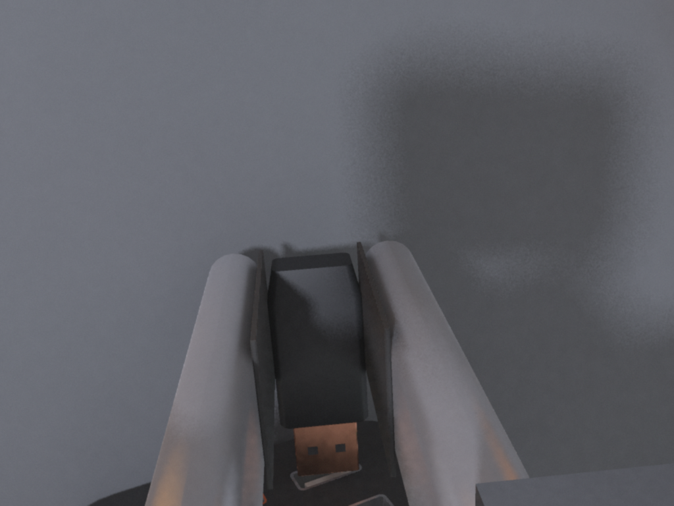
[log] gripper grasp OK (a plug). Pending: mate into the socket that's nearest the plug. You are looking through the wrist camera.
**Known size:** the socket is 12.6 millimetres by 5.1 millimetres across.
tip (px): (328, 466)
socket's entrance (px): (326, 471)
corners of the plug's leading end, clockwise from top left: (297, 462), (357, 456), (359, 471), (297, 477)
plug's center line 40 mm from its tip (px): (312, 278)
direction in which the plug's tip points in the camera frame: [0.06, 0.94, 0.34]
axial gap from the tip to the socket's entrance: 2.0 mm
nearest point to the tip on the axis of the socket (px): (325, 463)
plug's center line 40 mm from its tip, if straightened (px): (312, 278)
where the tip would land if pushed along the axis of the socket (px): (328, 475)

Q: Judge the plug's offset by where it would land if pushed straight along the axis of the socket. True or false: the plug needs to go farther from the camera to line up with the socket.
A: True

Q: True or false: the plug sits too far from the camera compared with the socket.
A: False

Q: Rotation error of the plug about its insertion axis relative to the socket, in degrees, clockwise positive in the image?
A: +21

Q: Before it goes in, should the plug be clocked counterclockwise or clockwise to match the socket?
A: counterclockwise
